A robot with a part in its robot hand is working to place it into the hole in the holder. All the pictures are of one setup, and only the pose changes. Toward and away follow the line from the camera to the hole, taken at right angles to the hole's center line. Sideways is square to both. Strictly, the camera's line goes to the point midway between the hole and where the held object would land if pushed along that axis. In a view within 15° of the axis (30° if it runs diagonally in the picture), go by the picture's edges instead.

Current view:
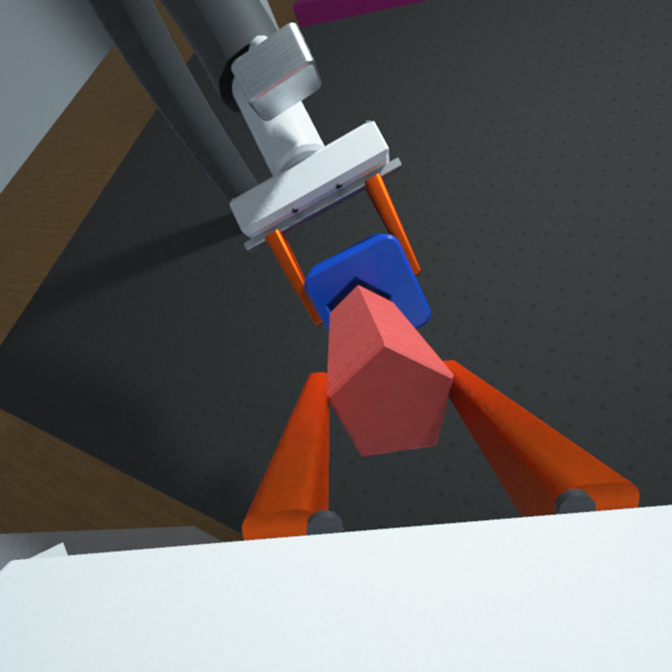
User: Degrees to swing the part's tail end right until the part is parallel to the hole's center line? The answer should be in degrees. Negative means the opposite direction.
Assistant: 0
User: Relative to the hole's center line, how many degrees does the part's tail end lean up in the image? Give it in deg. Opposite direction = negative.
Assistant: 0
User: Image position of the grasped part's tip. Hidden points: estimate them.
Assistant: [362, 317]
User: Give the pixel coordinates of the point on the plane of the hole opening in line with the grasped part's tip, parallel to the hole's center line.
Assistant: [360, 310]

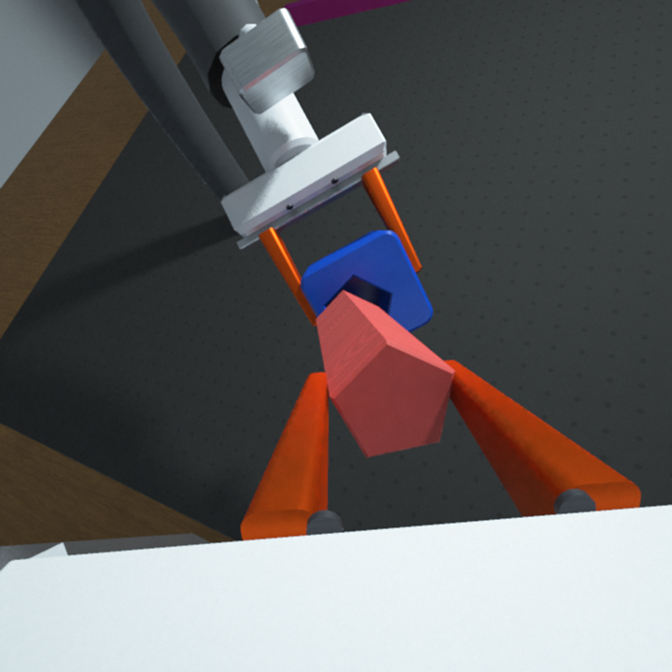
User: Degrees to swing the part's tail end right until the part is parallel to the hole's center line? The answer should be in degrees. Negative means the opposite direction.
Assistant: -4
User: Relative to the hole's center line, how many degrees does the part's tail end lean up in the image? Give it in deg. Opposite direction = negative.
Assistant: +2
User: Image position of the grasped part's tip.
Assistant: [348, 322]
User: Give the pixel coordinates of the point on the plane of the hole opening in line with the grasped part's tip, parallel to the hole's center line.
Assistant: [347, 318]

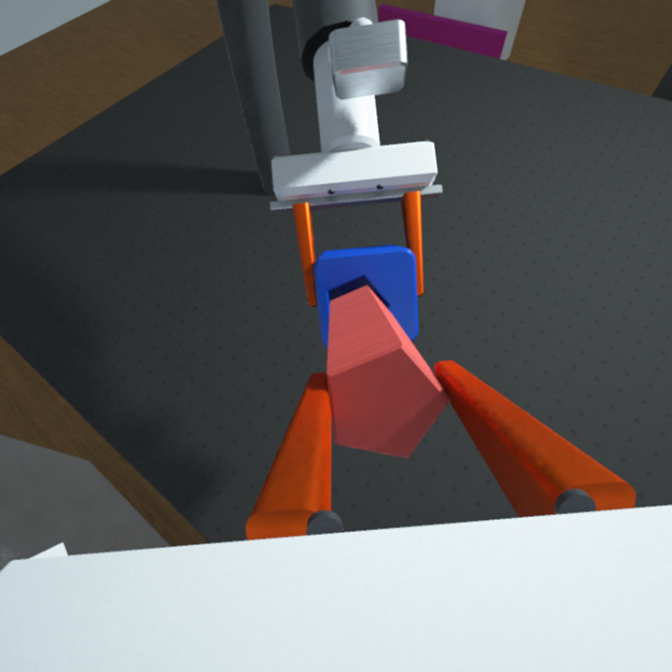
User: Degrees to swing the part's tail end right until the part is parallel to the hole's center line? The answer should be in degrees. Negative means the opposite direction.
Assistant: 0
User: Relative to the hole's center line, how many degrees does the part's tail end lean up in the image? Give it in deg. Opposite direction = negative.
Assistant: 0
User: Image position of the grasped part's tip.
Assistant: [358, 317]
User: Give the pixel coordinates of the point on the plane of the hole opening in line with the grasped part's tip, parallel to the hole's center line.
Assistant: [356, 308]

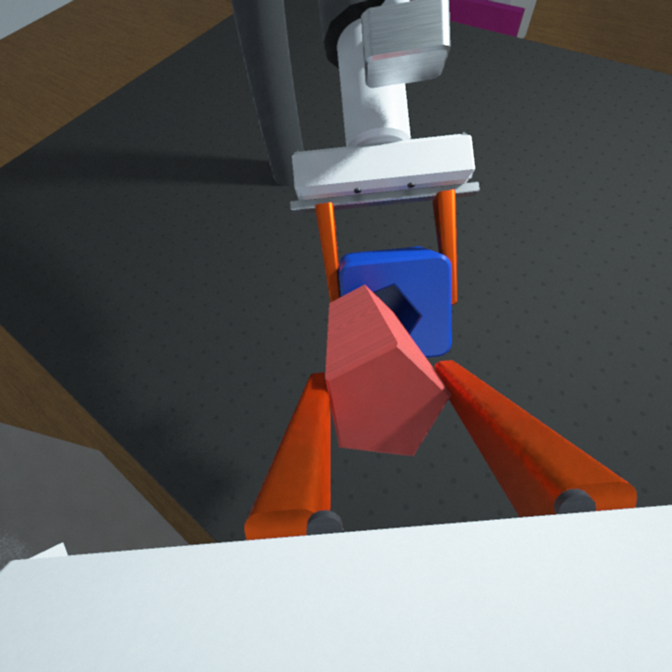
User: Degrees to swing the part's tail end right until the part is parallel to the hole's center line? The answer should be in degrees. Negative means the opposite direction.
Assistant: -1
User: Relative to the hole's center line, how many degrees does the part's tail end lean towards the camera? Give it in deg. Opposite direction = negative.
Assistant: +2
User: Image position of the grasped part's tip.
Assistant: [359, 317]
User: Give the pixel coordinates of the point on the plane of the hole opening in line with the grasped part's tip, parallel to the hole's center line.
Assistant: [358, 314]

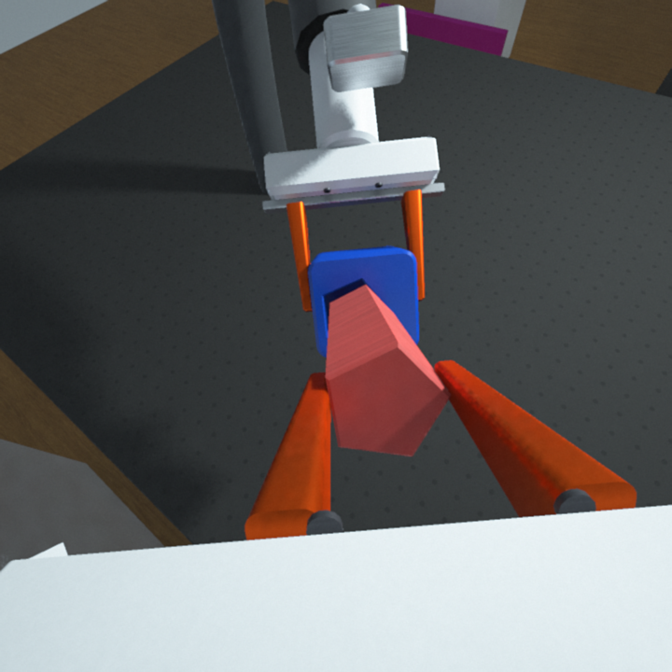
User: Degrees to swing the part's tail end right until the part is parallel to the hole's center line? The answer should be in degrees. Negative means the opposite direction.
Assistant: 0
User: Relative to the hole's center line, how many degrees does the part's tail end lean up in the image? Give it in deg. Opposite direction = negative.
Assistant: 0
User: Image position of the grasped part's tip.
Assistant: [359, 317]
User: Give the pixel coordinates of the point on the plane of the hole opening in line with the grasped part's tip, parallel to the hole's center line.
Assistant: [358, 313]

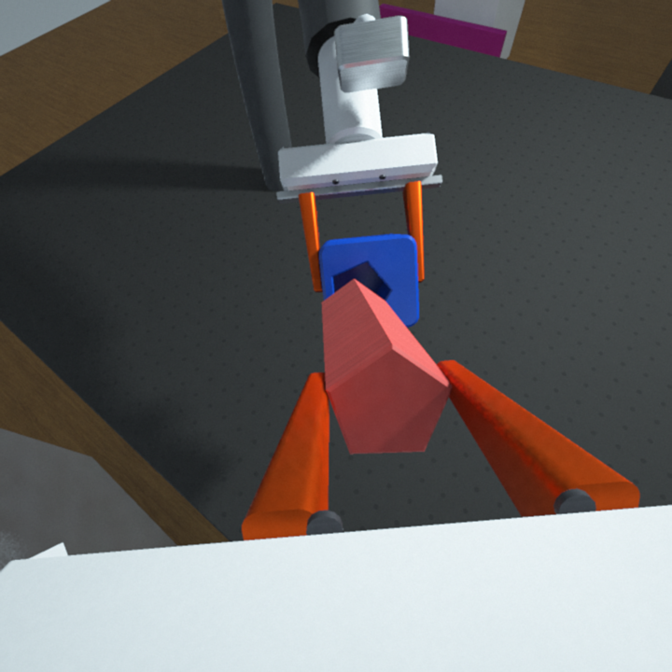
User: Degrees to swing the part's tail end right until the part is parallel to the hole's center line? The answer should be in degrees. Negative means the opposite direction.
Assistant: -2
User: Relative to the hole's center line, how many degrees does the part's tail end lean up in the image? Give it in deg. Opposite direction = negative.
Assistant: -2
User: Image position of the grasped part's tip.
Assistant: [353, 311]
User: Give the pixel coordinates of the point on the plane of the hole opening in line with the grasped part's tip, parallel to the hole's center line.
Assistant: [350, 299]

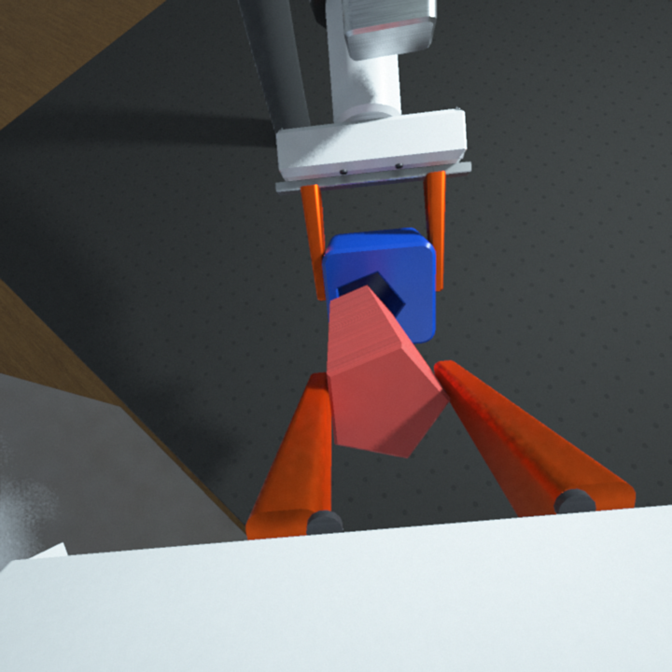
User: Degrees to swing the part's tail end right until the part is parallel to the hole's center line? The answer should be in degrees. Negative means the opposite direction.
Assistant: -4
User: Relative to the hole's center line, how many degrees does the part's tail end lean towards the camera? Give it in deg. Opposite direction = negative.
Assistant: +8
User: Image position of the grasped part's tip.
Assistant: [358, 317]
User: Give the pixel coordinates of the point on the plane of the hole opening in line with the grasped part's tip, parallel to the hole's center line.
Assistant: [358, 311]

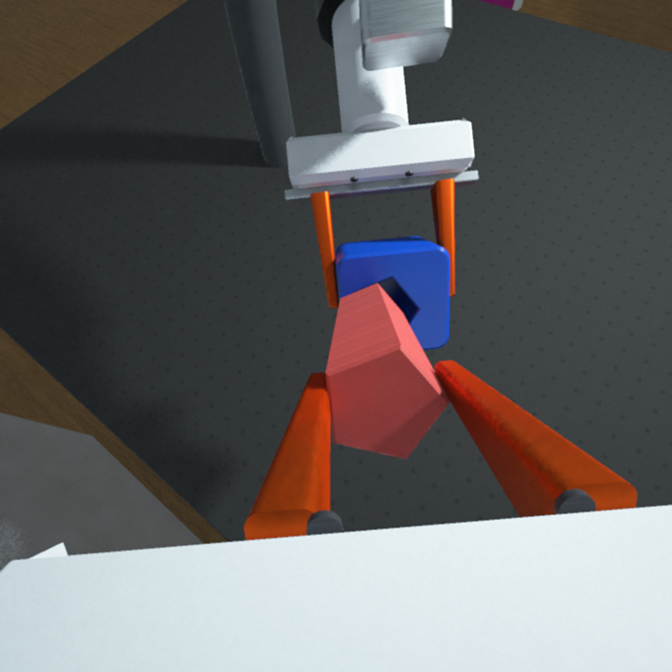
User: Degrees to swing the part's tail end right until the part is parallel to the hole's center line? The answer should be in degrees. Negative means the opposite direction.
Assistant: +2
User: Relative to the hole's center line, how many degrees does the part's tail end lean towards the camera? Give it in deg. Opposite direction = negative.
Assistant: +5
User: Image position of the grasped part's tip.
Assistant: [368, 315]
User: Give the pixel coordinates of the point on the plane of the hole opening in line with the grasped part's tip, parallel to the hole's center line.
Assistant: [368, 312]
